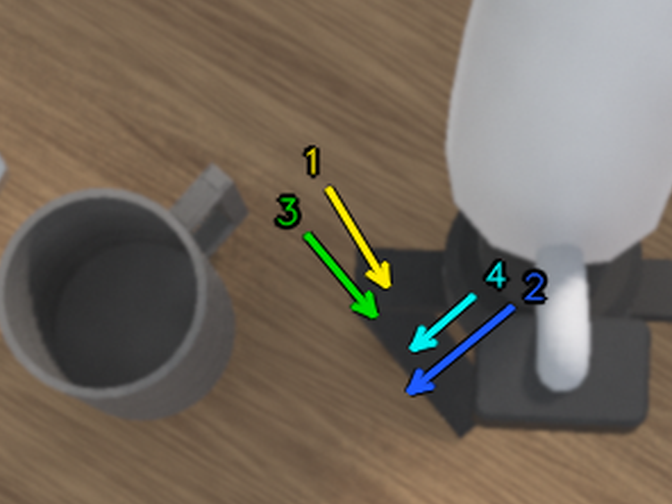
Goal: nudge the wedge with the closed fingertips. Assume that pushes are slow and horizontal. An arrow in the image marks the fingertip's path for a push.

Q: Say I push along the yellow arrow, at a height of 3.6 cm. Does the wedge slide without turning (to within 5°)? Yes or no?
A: Yes
